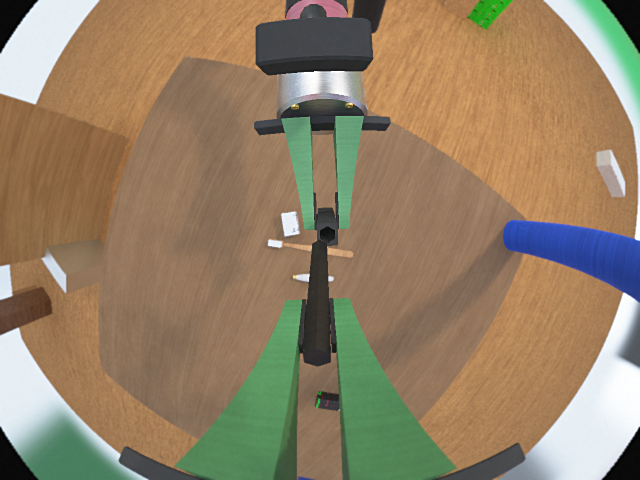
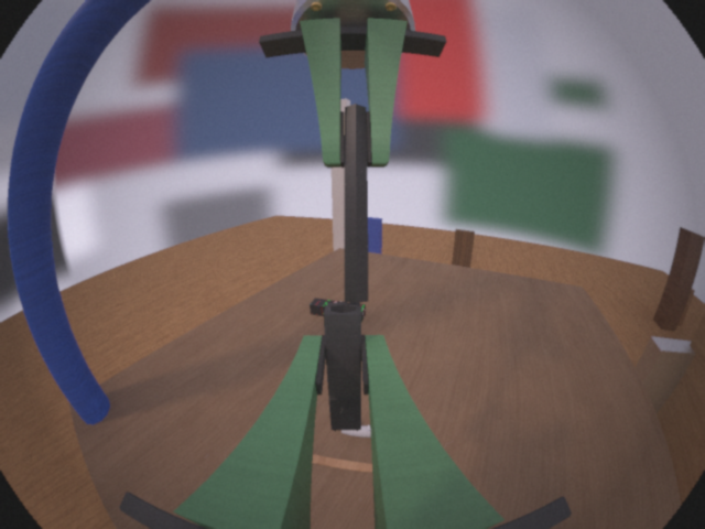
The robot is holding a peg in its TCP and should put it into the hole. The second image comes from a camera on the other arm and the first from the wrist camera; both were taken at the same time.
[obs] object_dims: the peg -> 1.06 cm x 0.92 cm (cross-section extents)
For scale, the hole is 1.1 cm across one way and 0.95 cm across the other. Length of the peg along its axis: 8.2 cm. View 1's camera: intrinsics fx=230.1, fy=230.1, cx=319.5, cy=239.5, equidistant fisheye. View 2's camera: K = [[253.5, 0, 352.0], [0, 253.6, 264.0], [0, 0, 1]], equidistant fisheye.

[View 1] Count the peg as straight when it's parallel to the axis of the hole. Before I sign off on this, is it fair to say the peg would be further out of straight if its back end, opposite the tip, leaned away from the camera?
Yes
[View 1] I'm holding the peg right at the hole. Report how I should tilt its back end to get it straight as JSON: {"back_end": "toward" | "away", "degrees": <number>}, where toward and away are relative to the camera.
{"back_end": "toward", "degrees": 6}
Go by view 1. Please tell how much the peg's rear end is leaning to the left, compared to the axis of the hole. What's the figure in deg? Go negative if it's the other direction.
1
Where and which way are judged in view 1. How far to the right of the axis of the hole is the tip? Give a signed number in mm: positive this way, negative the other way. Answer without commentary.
-5
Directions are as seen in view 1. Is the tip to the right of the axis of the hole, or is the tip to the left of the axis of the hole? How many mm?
5 mm left
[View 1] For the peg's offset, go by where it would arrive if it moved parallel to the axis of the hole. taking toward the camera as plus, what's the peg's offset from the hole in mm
-8 mm
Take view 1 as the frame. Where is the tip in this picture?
(319, 247)
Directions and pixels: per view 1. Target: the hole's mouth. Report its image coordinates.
(327, 234)
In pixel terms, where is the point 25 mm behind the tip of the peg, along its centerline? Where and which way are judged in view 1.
(319, 268)
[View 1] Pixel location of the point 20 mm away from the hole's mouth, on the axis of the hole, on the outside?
(328, 245)
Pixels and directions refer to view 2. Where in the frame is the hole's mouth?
(342, 308)
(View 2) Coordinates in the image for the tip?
(356, 300)
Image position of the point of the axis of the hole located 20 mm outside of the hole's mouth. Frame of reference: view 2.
(341, 253)
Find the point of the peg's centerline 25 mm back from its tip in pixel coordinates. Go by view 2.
(356, 237)
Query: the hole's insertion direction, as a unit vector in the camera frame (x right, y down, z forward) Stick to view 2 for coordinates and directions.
[0.01, 0.99, 0.13]
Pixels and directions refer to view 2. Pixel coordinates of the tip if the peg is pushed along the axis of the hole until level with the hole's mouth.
(356, 302)
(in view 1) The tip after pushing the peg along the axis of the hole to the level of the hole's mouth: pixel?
(319, 246)
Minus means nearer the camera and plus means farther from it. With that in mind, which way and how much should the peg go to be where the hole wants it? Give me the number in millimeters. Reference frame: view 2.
-8 mm
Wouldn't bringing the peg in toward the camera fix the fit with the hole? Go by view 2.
Yes
